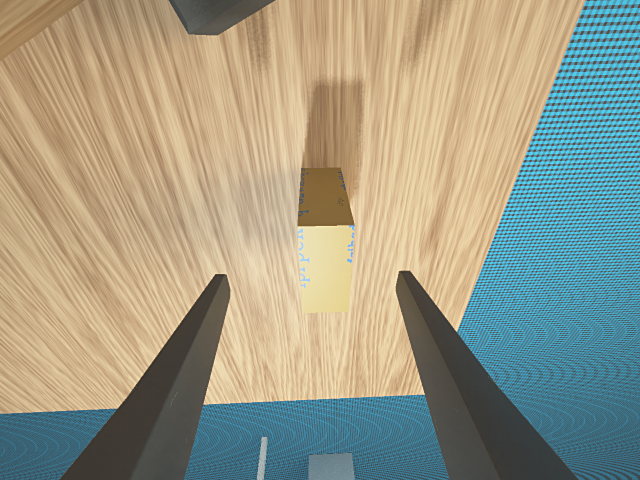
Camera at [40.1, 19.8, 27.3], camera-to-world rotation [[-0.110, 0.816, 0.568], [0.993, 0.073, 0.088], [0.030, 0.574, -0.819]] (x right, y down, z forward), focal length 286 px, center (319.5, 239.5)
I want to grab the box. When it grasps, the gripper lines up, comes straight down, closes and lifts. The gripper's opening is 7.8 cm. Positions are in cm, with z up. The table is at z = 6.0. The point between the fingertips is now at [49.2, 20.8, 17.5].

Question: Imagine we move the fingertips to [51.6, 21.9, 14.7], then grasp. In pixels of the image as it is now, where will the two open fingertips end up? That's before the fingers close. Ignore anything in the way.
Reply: [262, 280] and [393, 278]

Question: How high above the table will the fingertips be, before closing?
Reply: 8.7 cm

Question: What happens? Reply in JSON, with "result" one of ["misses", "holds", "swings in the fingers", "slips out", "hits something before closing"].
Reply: {"result": "misses"}

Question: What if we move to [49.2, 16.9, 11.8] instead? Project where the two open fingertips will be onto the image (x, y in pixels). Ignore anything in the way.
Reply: [185, 213] and [313, 212]

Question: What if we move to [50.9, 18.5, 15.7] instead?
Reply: [195, 279] and [339, 276]

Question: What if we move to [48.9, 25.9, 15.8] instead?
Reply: [337, 261] and [485, 258]

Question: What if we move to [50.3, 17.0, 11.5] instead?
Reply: [191, 226] and [313, 225]

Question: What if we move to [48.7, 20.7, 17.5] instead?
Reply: [226, 274] and [398, 270]

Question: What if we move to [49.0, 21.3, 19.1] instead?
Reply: [231, 305] and [419, 300]

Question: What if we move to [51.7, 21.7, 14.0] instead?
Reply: [260, 273] and [387, 270]

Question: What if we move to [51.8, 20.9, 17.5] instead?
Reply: [235, 319] and [386, 316]
